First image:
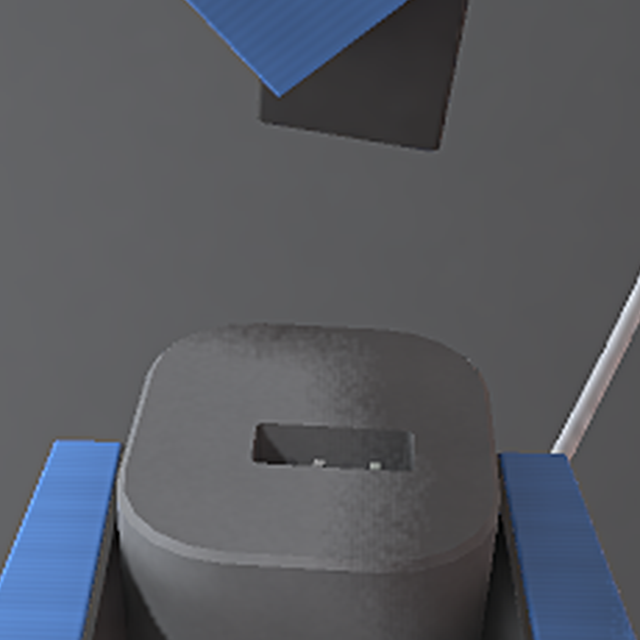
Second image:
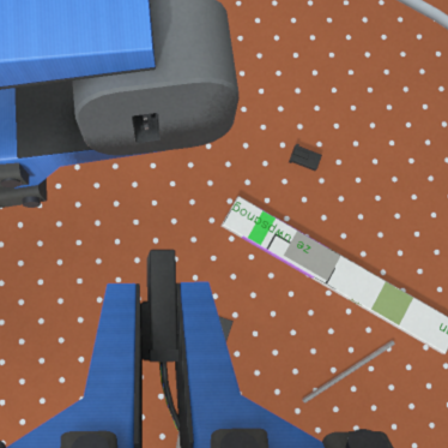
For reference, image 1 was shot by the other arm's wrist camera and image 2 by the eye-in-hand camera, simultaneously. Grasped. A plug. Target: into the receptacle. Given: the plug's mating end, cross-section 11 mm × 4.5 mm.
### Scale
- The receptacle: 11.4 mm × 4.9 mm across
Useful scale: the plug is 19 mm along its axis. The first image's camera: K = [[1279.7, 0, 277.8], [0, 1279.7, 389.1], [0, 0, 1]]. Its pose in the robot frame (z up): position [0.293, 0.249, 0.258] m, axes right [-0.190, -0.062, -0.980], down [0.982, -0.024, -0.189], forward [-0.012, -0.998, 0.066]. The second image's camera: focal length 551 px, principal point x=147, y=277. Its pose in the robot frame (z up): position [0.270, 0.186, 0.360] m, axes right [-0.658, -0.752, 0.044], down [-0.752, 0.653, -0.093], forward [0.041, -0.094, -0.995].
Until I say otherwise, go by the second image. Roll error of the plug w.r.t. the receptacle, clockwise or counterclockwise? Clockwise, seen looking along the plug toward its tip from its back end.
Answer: Clockwise

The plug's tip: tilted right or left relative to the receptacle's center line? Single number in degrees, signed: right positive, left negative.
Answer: 5

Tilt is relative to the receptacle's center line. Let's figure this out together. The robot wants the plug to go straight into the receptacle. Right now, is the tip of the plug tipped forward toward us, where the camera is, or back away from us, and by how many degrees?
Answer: Forward toward us, 5 degrees.

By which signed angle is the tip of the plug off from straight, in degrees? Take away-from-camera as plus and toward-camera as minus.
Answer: -5°

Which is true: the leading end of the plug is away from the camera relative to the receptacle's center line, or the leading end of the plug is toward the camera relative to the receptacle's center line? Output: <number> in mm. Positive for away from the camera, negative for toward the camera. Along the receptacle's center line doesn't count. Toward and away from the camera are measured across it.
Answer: 0.1
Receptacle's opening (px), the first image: x=333, y=446
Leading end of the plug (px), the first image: x=351, y=122
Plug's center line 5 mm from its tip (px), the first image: x=362, y=44
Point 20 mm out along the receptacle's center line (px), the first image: x=346, y=188
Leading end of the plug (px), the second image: x=160, y=253
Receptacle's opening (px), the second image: x=146, y=128
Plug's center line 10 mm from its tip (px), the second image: x=161, y=309
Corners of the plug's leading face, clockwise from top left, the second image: x=149, y=249, x=175, y=248, x=169, y=257, x=146, y=258
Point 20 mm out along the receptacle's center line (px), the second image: x=157, y=230
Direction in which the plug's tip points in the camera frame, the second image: [-0.02, -0.99, 0.10]
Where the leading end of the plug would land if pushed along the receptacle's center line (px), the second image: x=146, y=128
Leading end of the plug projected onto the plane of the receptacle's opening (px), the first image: x=334, y=447
